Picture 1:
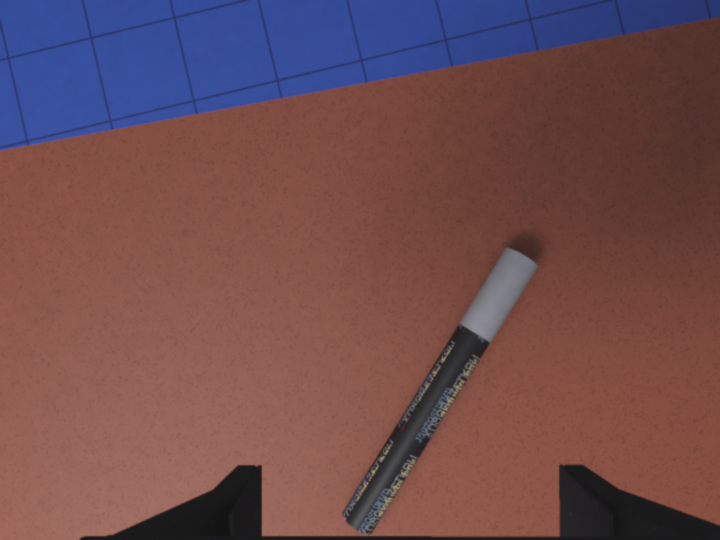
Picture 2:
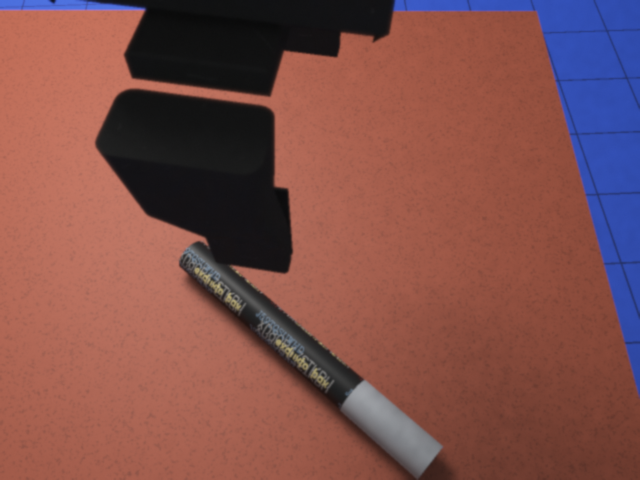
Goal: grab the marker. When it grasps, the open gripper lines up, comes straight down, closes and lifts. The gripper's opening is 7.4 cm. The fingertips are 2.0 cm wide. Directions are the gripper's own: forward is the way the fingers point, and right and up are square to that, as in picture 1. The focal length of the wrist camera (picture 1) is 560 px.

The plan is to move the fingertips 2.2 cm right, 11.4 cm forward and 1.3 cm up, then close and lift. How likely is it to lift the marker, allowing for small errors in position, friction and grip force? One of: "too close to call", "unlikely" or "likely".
likely

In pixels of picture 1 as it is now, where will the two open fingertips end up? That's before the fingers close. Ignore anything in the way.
(357, 374) and (520, 374)
